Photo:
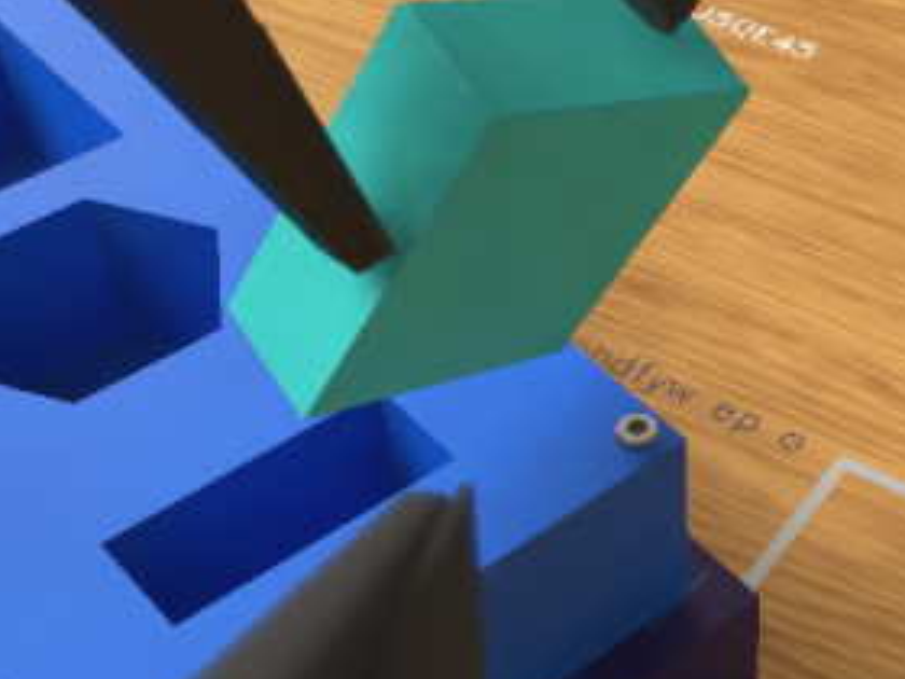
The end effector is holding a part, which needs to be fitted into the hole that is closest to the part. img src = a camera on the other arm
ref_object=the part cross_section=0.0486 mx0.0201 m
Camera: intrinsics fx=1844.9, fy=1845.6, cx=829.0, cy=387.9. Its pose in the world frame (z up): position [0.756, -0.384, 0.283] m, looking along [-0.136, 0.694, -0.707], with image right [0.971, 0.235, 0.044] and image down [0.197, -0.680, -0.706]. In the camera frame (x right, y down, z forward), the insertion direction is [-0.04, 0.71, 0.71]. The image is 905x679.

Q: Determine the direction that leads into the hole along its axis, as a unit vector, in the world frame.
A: [0.00, 0.00, -1.00]

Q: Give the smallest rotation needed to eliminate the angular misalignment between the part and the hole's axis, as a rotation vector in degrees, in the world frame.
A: [9, -29, 0]

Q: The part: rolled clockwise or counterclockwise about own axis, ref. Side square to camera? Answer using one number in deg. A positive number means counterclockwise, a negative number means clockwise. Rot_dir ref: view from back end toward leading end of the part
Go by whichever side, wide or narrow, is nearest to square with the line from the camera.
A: -33

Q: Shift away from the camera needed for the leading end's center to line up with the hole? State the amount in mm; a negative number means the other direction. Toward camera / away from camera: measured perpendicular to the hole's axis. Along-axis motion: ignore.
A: -1

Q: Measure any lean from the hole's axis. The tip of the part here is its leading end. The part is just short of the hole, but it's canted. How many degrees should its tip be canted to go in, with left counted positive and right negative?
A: -29°

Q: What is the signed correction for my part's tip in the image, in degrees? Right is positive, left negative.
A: 29°

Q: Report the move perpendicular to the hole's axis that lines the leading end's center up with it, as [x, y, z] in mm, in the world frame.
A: [-17.9, -12.3, 0.0]

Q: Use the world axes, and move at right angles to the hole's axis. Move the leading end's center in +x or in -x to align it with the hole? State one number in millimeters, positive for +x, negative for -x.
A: -18

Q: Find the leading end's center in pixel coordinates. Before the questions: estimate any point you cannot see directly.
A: (402, 333)

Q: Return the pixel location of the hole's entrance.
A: (283, 500)

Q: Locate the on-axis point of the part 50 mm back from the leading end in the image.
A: (559, 92)

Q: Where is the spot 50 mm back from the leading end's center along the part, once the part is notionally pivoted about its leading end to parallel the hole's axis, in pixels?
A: (354, 46)

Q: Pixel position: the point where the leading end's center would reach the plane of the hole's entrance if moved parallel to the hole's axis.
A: (423, 467)
